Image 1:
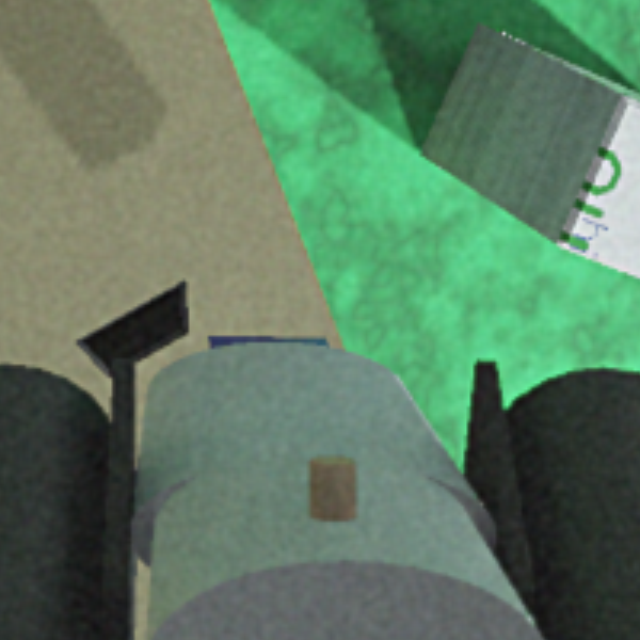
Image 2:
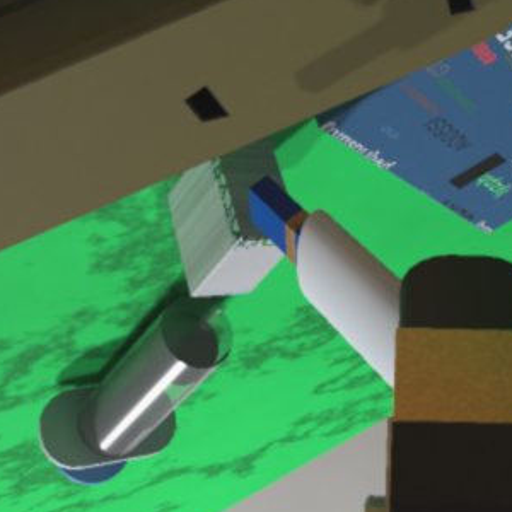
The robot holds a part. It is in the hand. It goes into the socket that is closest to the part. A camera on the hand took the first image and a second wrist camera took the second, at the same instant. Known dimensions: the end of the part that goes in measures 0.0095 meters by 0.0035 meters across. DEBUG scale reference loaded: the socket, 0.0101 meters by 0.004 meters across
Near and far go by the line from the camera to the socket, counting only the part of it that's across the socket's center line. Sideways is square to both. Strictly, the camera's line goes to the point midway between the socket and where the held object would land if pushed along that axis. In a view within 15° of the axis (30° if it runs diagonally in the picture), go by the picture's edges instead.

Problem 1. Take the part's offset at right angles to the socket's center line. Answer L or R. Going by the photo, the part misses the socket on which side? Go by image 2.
R
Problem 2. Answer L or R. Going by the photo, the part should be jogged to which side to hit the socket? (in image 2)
L
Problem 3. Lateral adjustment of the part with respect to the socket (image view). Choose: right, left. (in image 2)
Left
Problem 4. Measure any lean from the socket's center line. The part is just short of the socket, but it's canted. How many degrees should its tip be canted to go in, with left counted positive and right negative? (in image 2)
-20°
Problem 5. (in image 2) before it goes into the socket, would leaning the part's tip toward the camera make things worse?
no
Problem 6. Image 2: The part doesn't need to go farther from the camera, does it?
No, it doesn't.
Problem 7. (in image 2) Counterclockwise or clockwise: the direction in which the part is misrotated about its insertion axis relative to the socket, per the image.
clockwise
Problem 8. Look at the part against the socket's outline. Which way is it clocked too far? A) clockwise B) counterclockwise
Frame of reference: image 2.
A
